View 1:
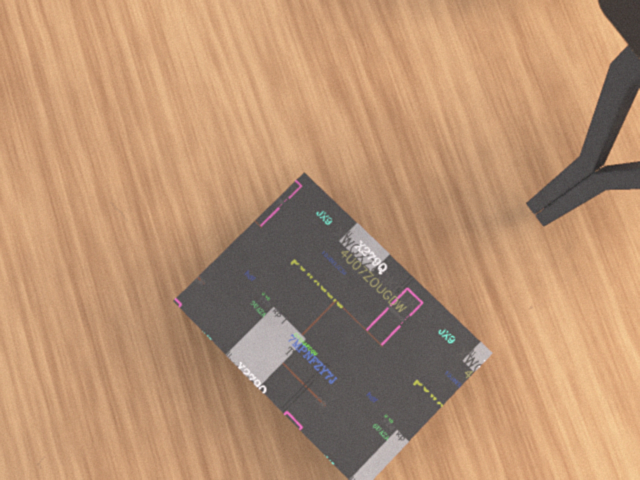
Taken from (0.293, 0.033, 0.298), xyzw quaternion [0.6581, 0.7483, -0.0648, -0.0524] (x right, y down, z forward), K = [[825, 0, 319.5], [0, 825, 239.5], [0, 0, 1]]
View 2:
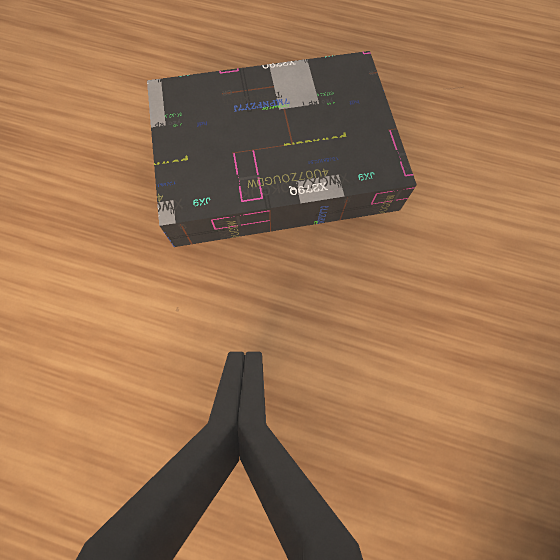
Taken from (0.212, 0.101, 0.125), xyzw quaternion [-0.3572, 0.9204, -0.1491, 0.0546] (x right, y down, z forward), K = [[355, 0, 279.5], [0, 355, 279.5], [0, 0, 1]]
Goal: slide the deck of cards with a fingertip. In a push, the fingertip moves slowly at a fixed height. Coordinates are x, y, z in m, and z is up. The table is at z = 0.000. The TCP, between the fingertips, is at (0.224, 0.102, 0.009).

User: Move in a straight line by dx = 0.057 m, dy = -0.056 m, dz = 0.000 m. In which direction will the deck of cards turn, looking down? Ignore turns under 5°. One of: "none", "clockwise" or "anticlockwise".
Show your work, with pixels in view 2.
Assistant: The push goes from (246, 371) to (241, 158).
In view 2, it goes mostly up.
The center of mass is at (274, 146).
The push's line passes left of the center of mass.
Pushing up, left of the center of mass, turns it clockwise.
Answer: clockwise

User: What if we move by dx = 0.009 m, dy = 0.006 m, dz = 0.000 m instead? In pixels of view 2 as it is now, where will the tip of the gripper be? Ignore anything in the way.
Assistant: (212, 366)

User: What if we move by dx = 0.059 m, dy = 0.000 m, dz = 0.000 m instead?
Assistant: (126, 255)

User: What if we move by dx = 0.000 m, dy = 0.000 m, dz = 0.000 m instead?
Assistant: (245, 373)

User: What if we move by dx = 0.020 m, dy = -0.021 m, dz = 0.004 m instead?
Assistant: (246, 279)

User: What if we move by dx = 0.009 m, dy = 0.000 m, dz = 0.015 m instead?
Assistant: (218, 345)

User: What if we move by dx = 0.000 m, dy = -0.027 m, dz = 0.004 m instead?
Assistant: (302, 308)

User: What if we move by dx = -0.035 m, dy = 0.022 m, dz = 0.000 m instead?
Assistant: (282, 519)
